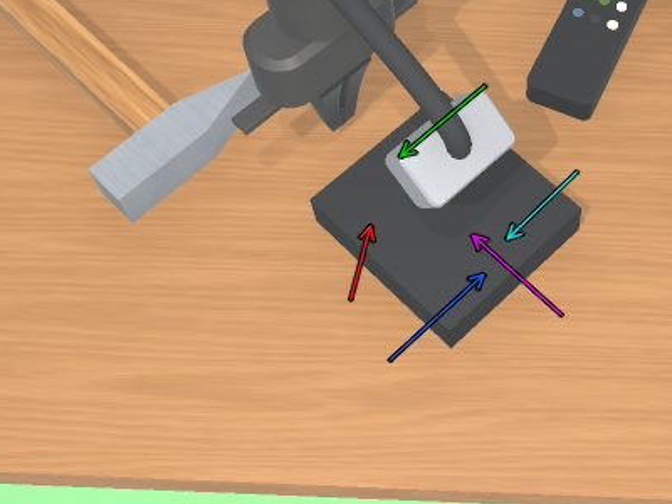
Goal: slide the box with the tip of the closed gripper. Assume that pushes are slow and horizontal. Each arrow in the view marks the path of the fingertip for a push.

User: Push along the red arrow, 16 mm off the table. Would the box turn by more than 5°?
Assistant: Yes.
